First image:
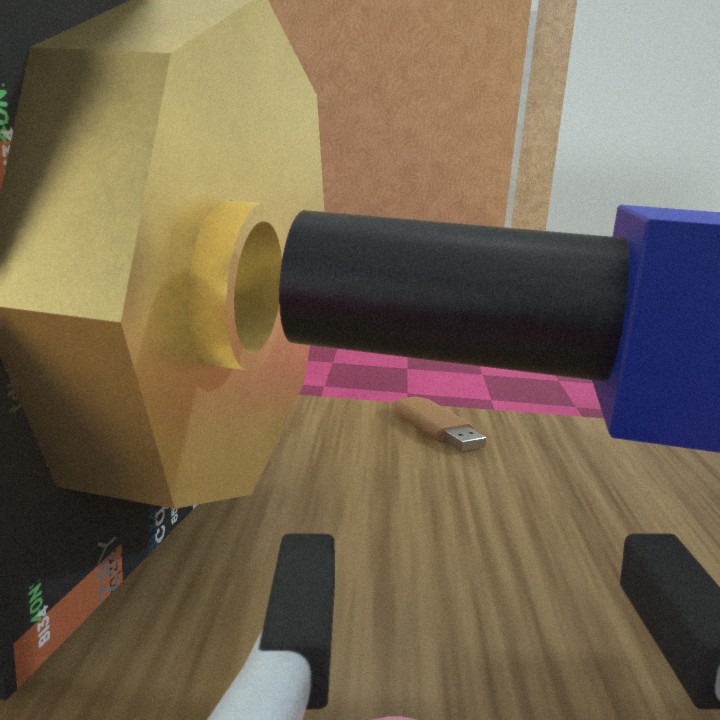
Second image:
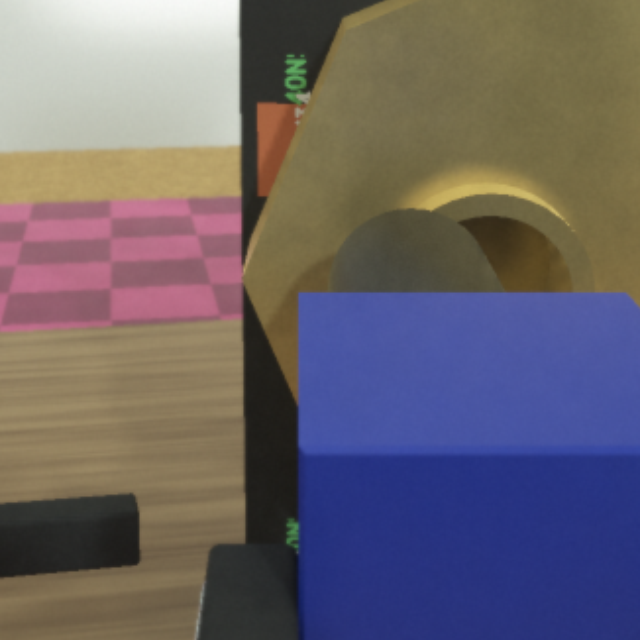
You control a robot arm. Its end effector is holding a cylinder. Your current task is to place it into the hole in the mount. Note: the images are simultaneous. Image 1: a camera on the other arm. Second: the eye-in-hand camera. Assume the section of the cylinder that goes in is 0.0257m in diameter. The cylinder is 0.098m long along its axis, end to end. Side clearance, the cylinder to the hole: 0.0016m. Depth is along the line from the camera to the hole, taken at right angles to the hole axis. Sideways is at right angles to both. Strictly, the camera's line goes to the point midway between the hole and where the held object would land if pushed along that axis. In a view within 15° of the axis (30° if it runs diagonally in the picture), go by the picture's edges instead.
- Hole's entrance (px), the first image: (260, 287)
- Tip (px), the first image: (300, 277)
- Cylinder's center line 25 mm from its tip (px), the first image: (428, 290)
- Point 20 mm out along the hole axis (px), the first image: (348, 297)
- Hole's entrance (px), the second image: (487, 298)
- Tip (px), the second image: (409, 287)
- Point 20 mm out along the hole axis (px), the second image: (505, 337)
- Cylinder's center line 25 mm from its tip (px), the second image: (425, 340)
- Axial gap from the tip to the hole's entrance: 13.7 mm
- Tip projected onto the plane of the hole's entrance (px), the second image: (403, 263)
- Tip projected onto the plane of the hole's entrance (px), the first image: (234, 270)
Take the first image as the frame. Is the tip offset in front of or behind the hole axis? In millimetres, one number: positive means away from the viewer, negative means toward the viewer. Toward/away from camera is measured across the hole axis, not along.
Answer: -15.4
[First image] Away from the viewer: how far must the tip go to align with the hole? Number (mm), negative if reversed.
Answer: 15.4
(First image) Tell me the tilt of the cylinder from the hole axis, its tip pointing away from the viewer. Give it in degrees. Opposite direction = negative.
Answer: -1
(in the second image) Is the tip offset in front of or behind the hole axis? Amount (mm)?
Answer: 10.7 mm in front
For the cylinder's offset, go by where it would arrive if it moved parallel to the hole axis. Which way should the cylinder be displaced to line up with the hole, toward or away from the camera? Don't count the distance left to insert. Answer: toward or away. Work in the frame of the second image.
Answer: away
